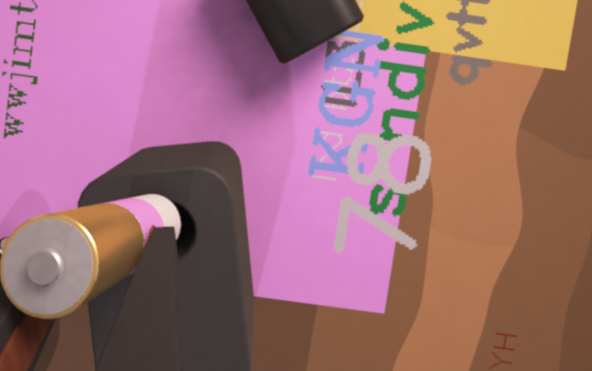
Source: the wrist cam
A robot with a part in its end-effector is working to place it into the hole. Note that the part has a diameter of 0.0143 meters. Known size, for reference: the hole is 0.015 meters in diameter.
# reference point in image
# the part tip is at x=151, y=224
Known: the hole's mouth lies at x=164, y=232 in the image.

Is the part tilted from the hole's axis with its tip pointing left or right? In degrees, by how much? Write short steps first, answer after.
Tip at x=151, y=224
50 mm back along its center line: x=47, y=266
If it were straight, that would be at x=71, y=334
The difference has a component of 25.7 px left
At about 7.22 px/mm, that's 25.7 / 7.22 = 3.6 mm
Its back end leans asin(3.6 / 50) = 4° that way, so its tip points right
Final answer: Right, 4°
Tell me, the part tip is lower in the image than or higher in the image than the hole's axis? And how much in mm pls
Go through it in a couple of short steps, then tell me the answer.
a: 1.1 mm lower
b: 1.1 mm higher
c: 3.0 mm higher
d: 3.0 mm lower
Tip at x=151, y=224, hole at x=164, y=232
Gap along the axis ≈ 3.5 mm
Pushed straight in, it lands at x=154, y=220
Its miss has a component of 11.9 px up in the image
Scale that way ≈ 4.02 px/mm
Offset = 11.9 / 4.02 = 3.0 mm
Final answer: c
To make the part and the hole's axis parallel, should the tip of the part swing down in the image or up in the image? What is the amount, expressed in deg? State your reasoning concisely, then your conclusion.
Tip at x=151, y=224
50 mm back along its center line: x=47, y=266
If it were straight, that would be at x=71, y=334
The difference has a component of 65.4 px up in the image
At about 7.02 px/mm, that's 65.4 / 7.02 = 9.3 mm
Its back end leans asin(9.3 / 50) = 11° that way, so its tip points down in the image
Final answer: Up, 11°
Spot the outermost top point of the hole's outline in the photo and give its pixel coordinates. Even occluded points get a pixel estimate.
x=164, y=201
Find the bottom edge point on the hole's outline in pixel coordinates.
x=164, y=262
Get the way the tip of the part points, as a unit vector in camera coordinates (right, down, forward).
[0.06, 0.13, 0.99]
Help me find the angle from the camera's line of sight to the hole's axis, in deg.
21°
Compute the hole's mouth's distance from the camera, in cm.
13.0 cm
